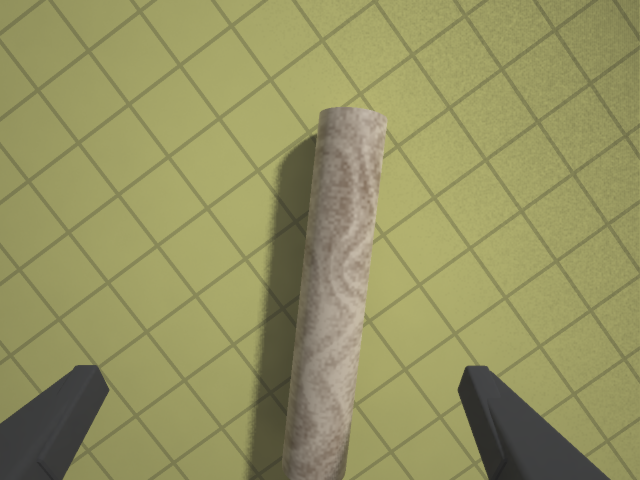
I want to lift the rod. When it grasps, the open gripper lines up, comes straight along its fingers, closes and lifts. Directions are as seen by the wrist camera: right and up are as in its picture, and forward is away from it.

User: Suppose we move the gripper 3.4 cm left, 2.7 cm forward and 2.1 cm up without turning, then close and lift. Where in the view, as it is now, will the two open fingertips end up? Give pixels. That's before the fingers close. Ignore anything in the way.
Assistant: [56, 295] and [343, 296]

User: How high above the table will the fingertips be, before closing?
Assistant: 1.8 cm

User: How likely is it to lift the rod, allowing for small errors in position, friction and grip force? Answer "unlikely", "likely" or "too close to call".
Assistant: unlikely

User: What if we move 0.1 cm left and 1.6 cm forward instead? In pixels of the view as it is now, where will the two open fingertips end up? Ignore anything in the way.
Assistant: [127, 360] and [439, 361]
